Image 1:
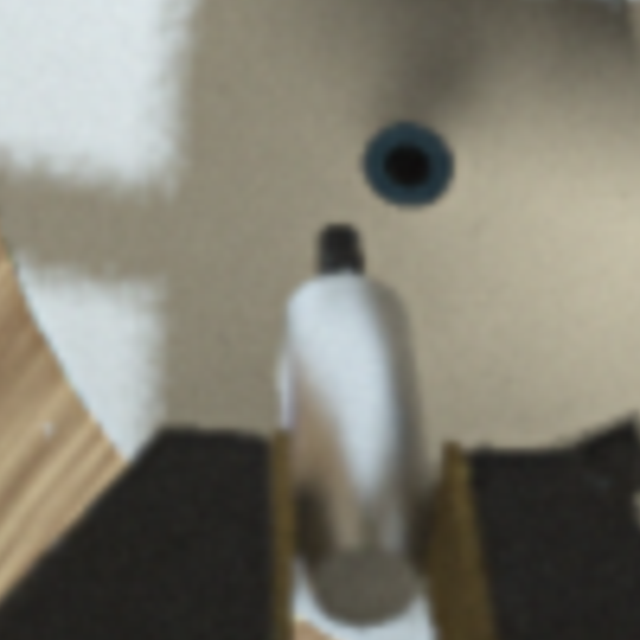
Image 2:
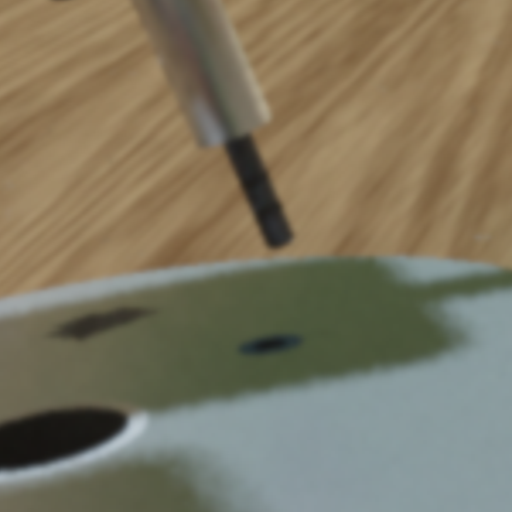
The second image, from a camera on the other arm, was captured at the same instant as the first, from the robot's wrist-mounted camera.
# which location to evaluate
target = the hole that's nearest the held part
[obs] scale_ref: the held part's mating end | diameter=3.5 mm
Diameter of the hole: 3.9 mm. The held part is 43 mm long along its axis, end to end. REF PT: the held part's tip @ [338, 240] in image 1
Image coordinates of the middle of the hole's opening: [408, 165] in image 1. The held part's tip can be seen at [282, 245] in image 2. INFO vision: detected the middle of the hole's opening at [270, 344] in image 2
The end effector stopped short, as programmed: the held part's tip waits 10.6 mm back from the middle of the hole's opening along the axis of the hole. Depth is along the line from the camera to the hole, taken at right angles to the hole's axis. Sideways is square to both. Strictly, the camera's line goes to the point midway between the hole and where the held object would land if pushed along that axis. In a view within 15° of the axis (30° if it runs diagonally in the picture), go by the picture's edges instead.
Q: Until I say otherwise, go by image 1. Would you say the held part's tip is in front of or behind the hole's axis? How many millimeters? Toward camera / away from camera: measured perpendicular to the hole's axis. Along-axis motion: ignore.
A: 3.2 mm behind
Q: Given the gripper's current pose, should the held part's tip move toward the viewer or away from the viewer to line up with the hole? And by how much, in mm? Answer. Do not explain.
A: 3.2 mm toward
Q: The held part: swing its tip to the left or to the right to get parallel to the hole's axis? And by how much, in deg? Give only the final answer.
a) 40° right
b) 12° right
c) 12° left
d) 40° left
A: b
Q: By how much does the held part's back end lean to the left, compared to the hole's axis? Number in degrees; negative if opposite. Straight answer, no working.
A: -12
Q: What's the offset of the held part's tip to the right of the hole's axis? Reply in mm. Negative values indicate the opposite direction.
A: -2.7
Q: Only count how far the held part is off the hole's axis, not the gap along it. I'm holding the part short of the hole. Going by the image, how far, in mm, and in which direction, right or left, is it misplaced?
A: 2.7 mm, left
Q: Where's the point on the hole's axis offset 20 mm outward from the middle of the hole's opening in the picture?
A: [364, 274]
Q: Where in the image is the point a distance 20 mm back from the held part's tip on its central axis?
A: [348, 375]
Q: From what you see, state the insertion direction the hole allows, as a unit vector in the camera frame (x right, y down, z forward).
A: [0.20, -0.22, 0.95]
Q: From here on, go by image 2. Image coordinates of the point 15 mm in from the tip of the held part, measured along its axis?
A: [230, 124]
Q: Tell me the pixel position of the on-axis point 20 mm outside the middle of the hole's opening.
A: [240, 172]
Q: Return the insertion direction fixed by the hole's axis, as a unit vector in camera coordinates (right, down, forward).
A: [0.19, 0.89, 0.41]
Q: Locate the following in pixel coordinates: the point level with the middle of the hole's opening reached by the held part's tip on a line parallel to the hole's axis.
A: [297, 334]
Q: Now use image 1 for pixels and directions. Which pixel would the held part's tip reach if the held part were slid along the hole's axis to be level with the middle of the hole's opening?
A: [363, 186]
